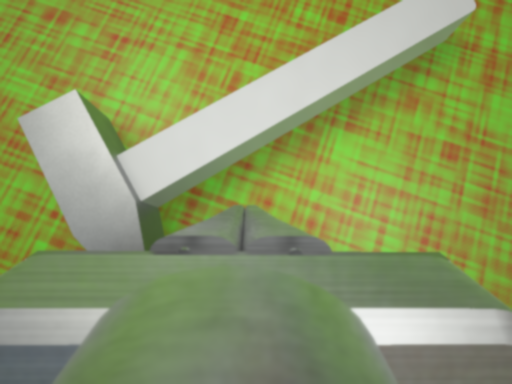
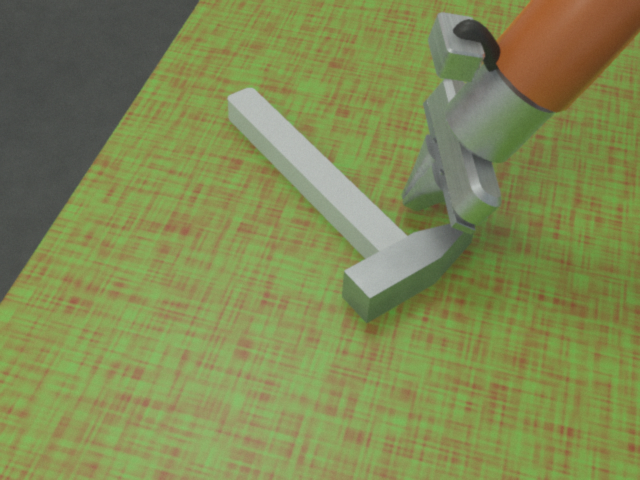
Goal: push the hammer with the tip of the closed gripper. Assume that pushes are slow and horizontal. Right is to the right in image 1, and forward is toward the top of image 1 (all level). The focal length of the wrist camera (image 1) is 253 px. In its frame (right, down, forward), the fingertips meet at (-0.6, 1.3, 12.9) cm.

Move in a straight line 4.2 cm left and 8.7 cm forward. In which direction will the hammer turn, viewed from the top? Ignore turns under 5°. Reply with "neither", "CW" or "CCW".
CCW
